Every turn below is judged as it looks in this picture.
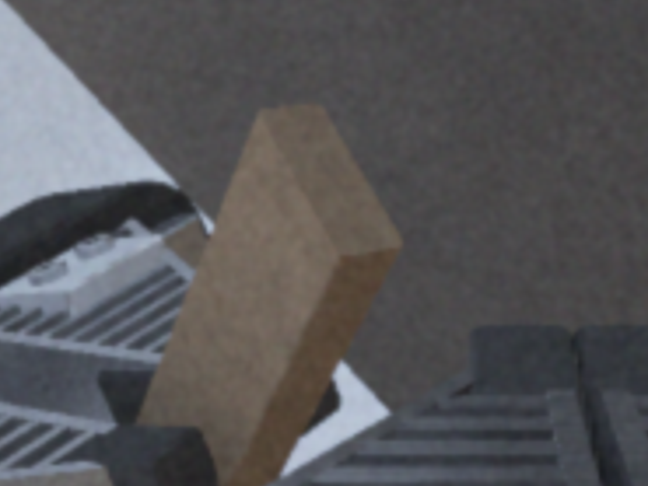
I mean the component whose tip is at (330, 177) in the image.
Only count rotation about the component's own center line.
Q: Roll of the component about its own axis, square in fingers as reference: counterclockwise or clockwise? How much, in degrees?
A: Clockwise, 21.5 degrees
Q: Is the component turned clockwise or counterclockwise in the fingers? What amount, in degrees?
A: Clockwise, 21.5 degrees
